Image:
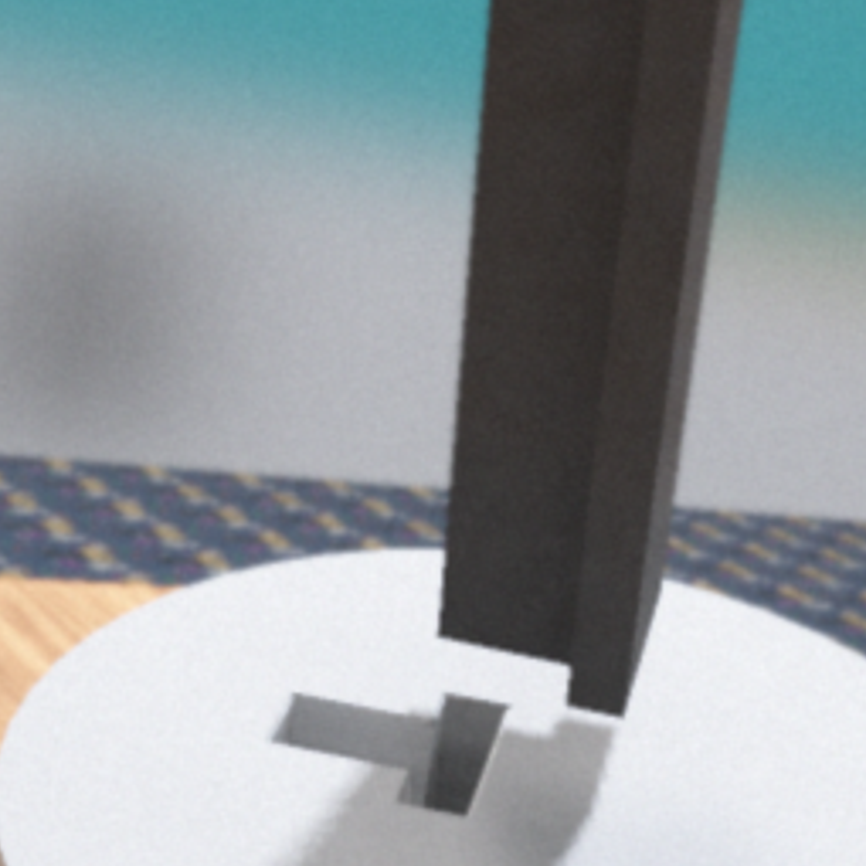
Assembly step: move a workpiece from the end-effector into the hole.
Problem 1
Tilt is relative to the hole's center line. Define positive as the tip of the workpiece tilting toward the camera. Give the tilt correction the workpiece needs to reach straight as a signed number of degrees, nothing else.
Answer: 11
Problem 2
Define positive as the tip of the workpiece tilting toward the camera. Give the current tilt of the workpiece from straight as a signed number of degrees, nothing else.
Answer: -11
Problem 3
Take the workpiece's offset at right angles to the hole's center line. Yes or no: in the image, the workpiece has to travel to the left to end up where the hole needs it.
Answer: Yes
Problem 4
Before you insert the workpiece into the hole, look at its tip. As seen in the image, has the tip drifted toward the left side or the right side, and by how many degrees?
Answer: The right side, 2 degrees
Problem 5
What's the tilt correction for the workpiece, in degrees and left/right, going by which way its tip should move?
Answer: 2° left
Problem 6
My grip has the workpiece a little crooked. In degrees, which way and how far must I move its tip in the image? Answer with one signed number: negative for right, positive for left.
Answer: 2°
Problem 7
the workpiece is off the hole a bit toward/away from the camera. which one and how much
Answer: away, 7.0 mm
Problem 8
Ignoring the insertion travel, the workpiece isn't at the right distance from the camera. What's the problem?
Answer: It's too far from the camera.
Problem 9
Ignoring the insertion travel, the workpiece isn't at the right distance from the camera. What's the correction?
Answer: Bring it closer to the camera.
